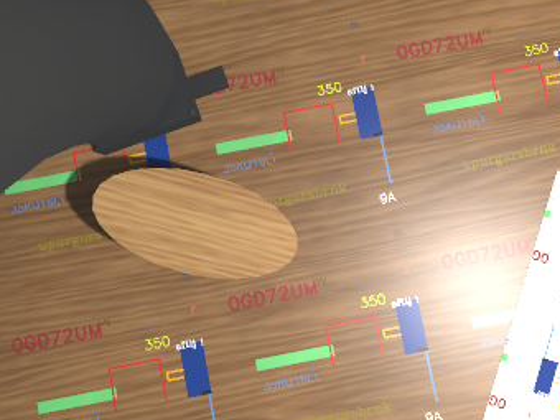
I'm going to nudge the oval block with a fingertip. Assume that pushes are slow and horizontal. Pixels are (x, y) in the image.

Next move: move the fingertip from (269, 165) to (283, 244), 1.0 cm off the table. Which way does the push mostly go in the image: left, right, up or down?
down

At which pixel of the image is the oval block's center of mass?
(197, 221)

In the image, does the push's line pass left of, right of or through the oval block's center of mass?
Right of it

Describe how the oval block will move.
It slides, and turns clockwise by about 20° (seen from above).
